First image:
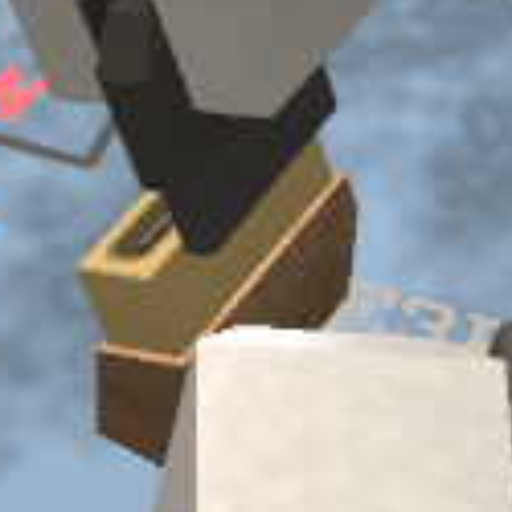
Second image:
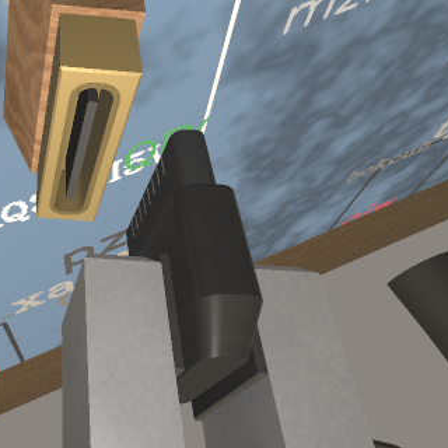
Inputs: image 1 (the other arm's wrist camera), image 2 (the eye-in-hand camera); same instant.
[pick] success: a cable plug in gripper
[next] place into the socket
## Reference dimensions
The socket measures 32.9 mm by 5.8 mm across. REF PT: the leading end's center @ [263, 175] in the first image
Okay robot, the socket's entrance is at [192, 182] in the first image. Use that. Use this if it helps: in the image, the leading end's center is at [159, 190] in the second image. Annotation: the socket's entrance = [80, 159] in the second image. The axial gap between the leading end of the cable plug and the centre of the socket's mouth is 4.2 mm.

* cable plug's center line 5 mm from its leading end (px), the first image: [252, 145]
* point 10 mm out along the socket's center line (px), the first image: [168, 121]
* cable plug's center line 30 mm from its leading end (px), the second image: [188, 354]
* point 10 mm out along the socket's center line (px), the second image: [81, 204]
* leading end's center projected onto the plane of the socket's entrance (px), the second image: [157, 172]
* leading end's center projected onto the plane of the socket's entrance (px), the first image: [272, 201]
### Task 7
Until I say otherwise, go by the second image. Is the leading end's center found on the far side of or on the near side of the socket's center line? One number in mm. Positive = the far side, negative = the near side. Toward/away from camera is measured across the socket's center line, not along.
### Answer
5.9
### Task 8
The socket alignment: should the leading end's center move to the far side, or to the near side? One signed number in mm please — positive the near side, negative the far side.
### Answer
5.9
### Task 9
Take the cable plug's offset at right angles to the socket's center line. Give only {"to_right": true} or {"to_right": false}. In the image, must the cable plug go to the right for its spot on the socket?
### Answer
{"to_right": false}
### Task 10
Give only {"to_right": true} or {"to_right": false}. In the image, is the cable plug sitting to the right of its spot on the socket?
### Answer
{"to_right": true}
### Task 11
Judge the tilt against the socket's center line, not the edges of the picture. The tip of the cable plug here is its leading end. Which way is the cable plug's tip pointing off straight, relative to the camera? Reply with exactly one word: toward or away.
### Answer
toward
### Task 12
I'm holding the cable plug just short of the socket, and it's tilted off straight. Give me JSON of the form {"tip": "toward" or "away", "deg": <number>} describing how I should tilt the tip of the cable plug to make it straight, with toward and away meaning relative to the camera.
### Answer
{"tip": "away", "deg": 2}
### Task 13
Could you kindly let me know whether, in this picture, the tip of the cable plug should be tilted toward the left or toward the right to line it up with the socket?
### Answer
The tip should be tilted toward the right.
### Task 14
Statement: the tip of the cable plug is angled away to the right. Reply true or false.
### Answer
false
